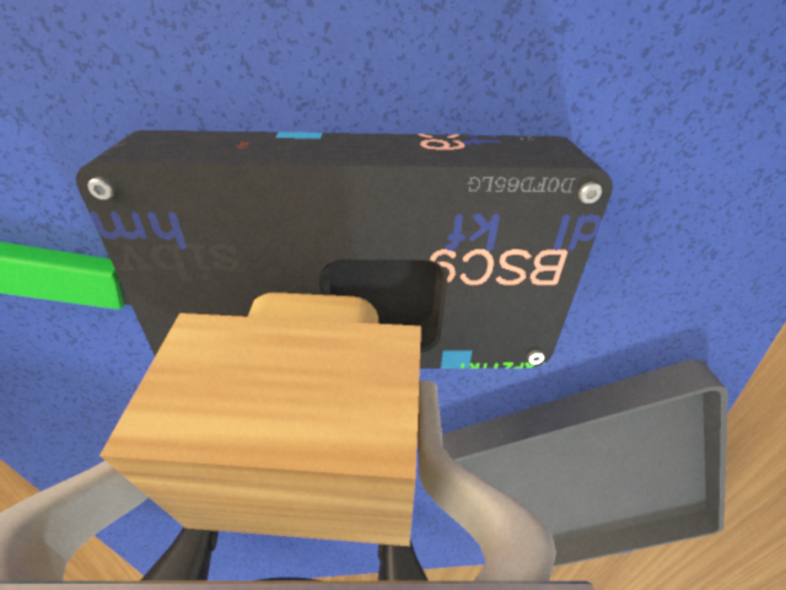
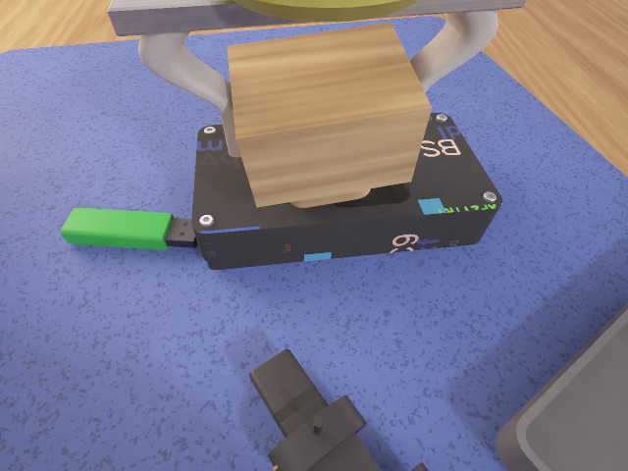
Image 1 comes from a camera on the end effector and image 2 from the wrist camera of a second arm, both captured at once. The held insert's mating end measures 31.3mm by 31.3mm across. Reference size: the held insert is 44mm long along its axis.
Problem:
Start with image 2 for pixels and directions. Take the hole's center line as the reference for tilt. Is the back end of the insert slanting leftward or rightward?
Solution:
It slants leftward.
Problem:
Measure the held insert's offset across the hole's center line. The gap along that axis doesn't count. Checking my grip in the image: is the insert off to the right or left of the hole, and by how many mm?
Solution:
Left, 15.3 mm
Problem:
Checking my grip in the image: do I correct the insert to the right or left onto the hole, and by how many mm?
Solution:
Right, 15.3 mm
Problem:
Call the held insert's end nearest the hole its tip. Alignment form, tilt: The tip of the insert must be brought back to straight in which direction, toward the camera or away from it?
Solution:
The tip must be brought back 10° toward the camera.
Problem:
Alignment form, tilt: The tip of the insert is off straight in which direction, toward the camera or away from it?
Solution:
The tip is off straight by 10° away from the camera.
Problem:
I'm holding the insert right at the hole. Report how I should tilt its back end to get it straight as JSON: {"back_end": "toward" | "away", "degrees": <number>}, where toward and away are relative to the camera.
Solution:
{"back_end": "away", "degrees": 10}
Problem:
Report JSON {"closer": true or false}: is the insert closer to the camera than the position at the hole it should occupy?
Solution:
{"closer": true}
